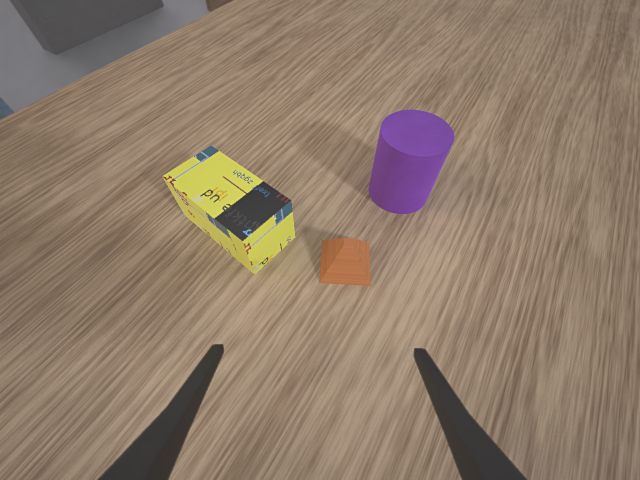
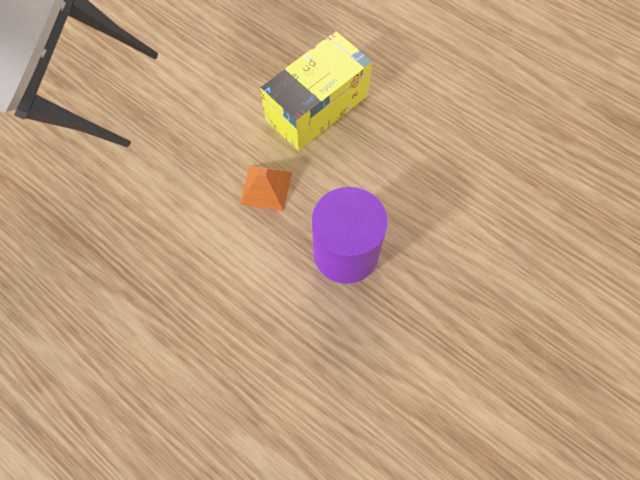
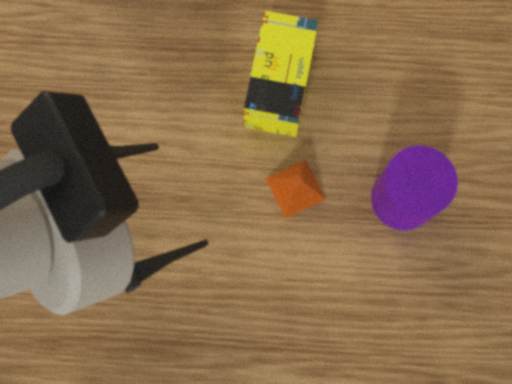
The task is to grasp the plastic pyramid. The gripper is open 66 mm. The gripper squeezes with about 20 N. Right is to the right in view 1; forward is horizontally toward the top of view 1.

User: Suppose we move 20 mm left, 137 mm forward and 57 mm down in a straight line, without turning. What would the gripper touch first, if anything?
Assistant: The box
